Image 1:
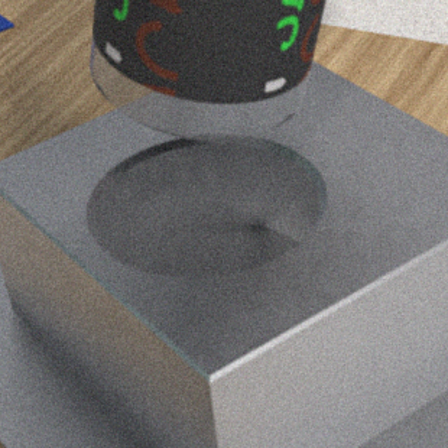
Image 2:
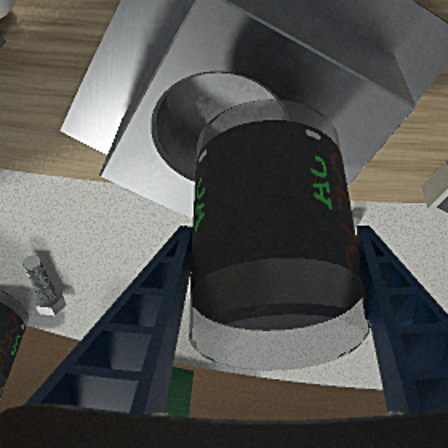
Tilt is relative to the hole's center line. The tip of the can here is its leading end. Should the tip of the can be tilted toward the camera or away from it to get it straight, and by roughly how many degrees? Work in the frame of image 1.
Toward the camera, 3.4°
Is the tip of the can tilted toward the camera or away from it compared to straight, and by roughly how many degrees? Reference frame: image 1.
Away from the camera, 3.4°
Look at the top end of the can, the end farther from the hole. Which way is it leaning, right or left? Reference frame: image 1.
Right
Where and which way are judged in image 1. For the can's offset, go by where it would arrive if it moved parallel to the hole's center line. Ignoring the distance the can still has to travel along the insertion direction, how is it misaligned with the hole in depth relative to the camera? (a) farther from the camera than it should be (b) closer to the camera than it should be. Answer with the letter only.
a
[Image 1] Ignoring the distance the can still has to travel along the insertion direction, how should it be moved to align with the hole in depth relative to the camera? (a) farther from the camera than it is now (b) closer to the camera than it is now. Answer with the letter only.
b
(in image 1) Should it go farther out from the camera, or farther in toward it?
Farther in toward the camera, 19 mm.
